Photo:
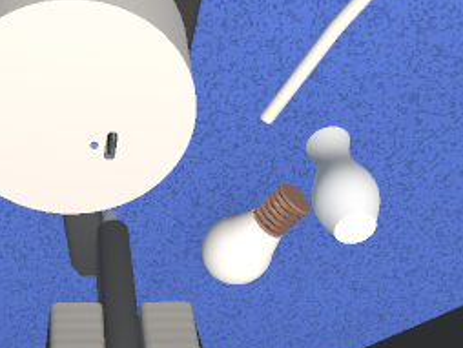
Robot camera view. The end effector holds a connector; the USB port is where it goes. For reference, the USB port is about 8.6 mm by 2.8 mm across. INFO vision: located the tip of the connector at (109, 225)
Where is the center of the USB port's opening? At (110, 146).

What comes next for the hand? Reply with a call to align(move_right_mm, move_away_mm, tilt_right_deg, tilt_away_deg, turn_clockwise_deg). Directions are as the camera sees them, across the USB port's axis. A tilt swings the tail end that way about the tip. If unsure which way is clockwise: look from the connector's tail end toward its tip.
align(1.0, 8.2, -2, 4, 5)
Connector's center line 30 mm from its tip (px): (118, 324)
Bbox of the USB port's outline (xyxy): [103, 131, 117, 159]
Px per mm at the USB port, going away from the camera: 3.3
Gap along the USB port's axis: 38.7 mm
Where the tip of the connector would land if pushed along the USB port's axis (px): (105, 118)
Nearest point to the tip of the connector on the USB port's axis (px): (115, 252)
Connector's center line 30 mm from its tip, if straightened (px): (113, 331)
